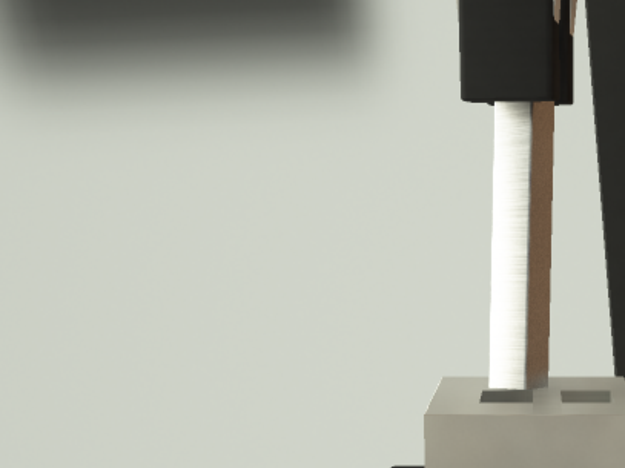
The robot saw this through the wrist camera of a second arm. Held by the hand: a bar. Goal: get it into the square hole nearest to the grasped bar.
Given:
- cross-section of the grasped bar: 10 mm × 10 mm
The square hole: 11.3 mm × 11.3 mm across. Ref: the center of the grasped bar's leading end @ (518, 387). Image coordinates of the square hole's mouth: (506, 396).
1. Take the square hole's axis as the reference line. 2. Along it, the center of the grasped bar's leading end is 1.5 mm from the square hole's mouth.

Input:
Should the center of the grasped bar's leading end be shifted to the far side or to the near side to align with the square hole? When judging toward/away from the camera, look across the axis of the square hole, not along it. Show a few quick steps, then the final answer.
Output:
Leading end at (518, 387), square hole at (506, 396)
Gap along the axis ≈ 1.5 mm
Pushed straight in, it lands at (518, 393)
Its miss has a component of 2.8 px to the far side
Scale that way ≈ 1.07 px/mm
Offset = 2.8 / 1.07 = 2.6 mm
Answer: near side

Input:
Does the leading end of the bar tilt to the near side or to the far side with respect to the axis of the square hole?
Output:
near side

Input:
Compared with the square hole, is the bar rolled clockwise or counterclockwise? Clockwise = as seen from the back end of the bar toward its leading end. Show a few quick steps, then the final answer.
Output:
Across its leading end, its midline runs from (499, 385) to (538, 388)
Matched to the square hole, that would run from (496, 386) to (541, 387)
So it's rolled about 31° clockwise
Answer: clockwise

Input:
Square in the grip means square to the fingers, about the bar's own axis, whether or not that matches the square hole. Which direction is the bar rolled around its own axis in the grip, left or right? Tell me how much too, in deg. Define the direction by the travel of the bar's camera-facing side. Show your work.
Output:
Across its leading end, its midline runs from (499, 385) to (538, 388)
Square in the fingers, that would run from (496, 386) to (540, 387)
So it's rolled about 21° left
Answer: 21 degrees left

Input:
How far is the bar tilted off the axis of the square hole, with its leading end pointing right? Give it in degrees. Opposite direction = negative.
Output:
-1

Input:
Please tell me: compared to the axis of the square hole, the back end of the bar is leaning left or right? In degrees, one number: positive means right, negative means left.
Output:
1

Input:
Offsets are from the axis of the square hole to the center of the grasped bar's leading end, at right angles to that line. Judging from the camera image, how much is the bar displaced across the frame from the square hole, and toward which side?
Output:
2.6 mm toward the right

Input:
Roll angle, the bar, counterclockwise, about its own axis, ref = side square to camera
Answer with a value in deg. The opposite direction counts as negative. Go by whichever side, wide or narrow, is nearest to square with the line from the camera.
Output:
-32
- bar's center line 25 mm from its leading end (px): (521, 274)
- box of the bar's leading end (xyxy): [487, 384, 549, 390]
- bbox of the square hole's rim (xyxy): [479, 390, 532, 402]
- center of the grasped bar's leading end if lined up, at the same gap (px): (506, 389)
